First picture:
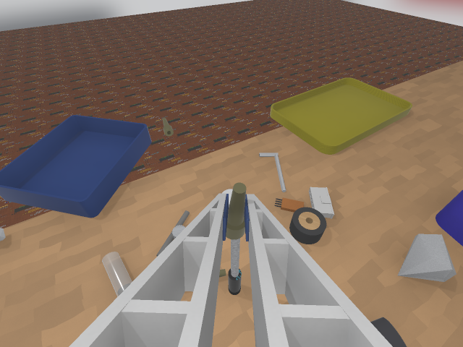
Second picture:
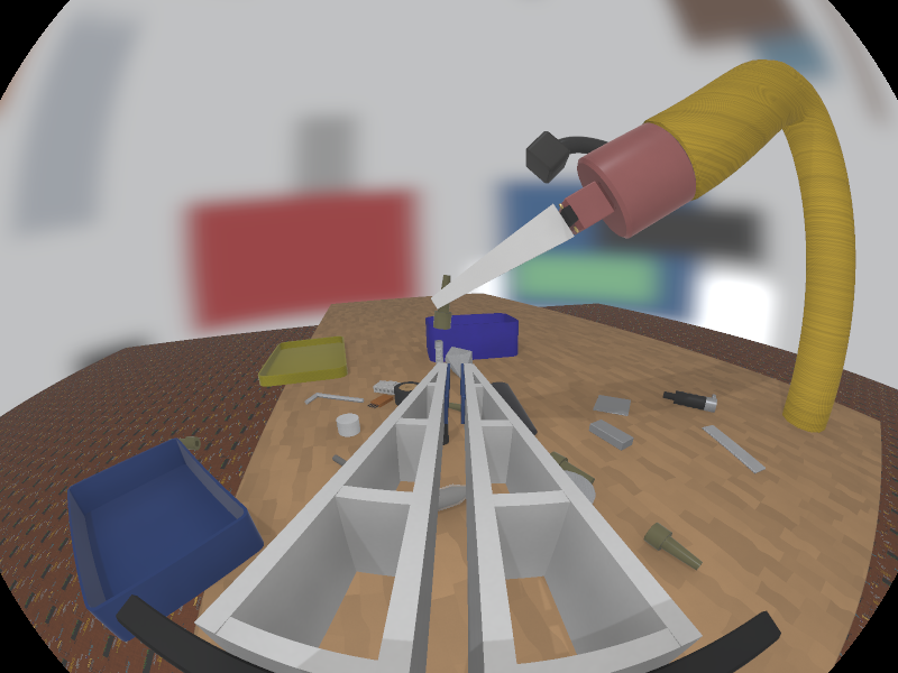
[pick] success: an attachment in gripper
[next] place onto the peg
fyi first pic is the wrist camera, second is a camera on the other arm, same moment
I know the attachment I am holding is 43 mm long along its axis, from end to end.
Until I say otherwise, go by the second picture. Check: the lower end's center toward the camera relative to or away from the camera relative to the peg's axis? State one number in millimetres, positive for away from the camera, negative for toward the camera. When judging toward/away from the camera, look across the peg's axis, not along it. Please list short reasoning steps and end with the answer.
The second picture: lower end at (441, 327), peg at (438, 340)
The first picture: lower end at (233, 228), peg at (235, 233)
Let g be the gap along the axis, d the offset away from the second picture's camera, and s the offset to the right in the second picture
s ≈ 2.8 mm
In the second picture it looks 10.6 mm out along the axis: 0.97 g + 0.25 d = 10.6
In the first picture it looks -1.1 mm across the axis (right is positive): 0.96 d + 0.29 s = -1.1
Solving: g = 11.4 mm, d = -2.0 mm
Final answer: -2.0
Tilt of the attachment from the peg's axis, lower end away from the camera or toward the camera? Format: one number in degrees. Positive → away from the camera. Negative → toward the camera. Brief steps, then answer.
If it were straight, the attachment would be seen about 78° from end-on
It's seen about 80° from end-on
Its back end leans 80 - 78 = 2° away from the camera, so its lower end points toward the camera
Final answer: -2
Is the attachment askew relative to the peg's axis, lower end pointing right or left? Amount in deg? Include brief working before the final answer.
Lower end at (441, 327)
30 mm back along its center line: (445, 291)
If it were straight, that would be at (440, 290)
The difference has a component of 5.1 px right
At about 1.26 px/mm, that's 5.1 / 1.26 = 4.0 mm
Its back end leans asin(4.0 / 30) = 8° that way, so its lower end points left
Final answer: Left, 8°
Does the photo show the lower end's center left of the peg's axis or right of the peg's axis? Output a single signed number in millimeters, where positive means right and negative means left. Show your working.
Lower end at (441, 327), peg at (438, 340)
Gap along the axis ≈ 11.4 mm
Pushed straight on, it lands at (442, 341)
Its miss has a component of 3.4 px right
Scale that way ≈ 1.21 px/mm
Offset = 3.4 / 1.21 = 2.8 mm
Final answer: 2.8
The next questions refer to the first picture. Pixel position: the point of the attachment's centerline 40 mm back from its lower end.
(239, 191)
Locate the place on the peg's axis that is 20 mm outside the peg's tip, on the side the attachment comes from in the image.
(235, 215)
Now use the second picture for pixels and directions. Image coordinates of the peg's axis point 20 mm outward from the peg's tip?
(437, 317)
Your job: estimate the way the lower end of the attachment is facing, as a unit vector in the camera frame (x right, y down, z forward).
[-0.10, 0.97, 0.21]
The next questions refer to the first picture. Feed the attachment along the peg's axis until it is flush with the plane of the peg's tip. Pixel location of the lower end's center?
(233, 238)
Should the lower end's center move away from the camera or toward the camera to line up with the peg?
Away
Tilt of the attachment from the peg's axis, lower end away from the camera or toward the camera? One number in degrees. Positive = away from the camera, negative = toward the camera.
7
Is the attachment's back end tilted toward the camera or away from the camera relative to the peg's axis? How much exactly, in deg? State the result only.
Toward, 7°
